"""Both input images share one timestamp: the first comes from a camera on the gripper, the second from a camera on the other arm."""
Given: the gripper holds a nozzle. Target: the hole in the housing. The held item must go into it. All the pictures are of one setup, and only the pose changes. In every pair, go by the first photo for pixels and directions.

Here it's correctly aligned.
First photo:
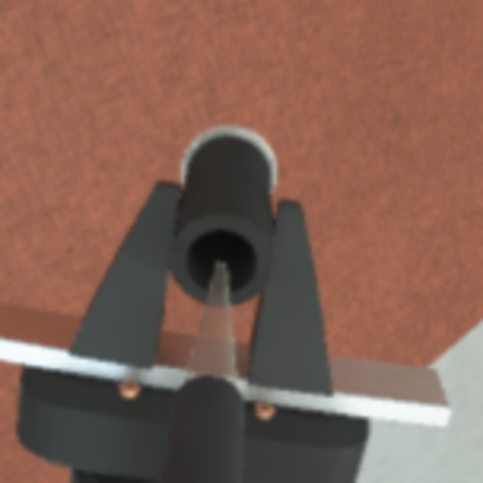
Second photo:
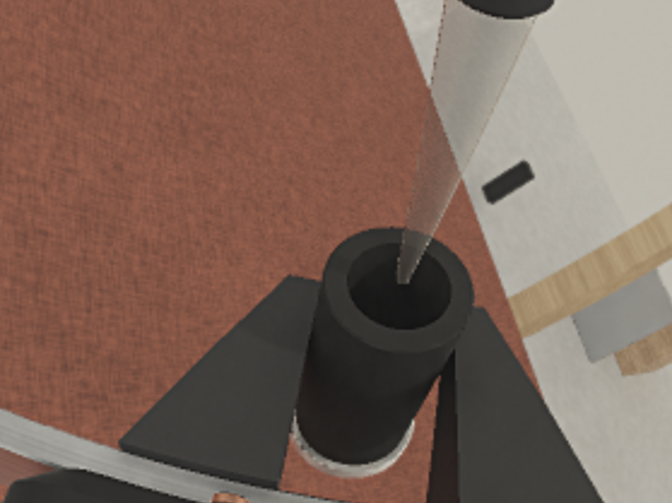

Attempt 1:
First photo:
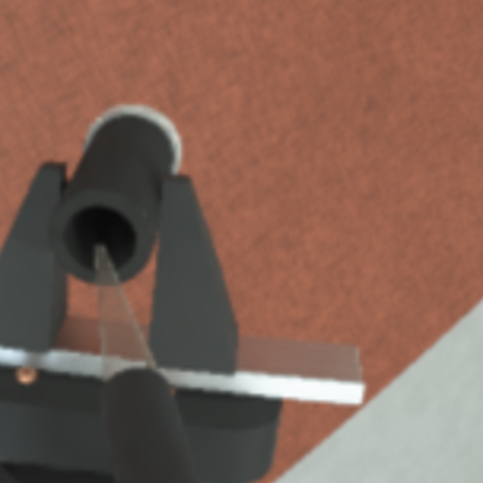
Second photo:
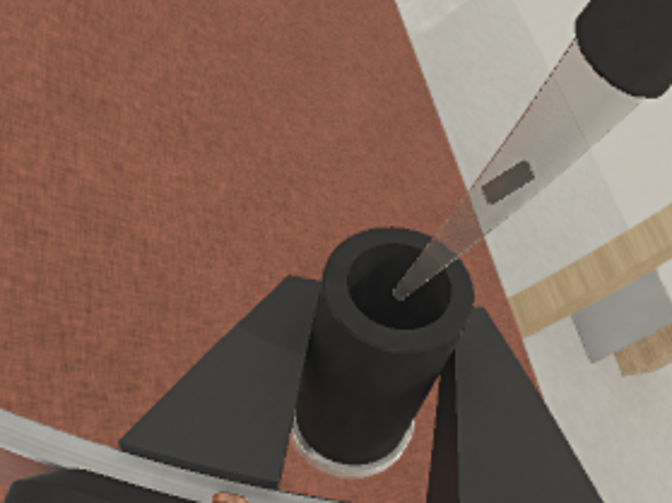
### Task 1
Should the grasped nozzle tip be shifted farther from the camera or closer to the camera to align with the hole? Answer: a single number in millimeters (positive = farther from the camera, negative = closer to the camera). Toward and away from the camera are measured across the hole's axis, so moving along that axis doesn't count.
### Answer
-2.0

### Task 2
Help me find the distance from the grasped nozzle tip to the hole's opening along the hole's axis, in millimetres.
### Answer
0.4 mm

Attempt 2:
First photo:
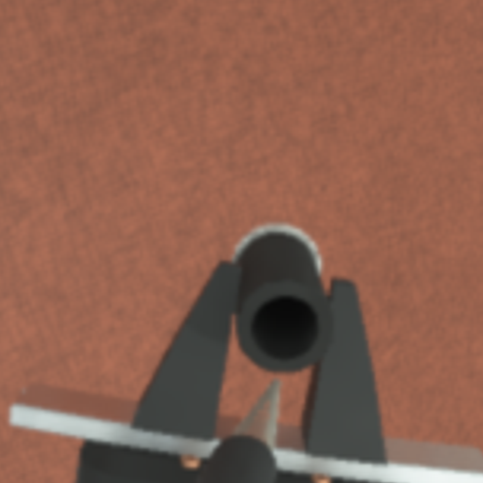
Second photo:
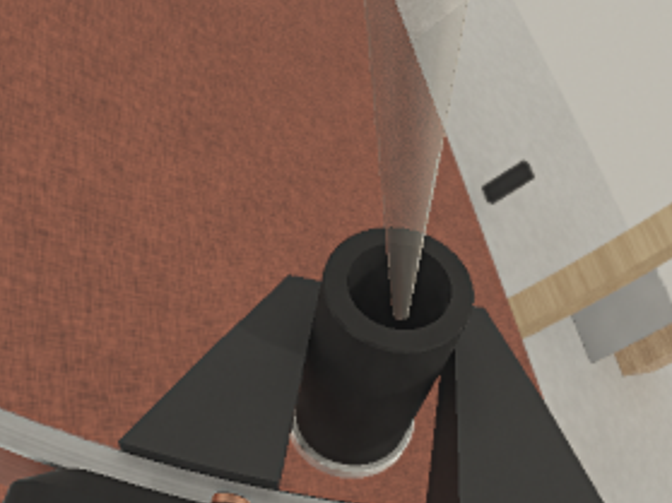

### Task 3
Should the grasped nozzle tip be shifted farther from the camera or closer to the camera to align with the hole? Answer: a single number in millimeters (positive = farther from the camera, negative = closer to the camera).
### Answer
-10.2

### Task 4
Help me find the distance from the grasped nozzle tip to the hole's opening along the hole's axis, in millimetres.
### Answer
8.6 mm
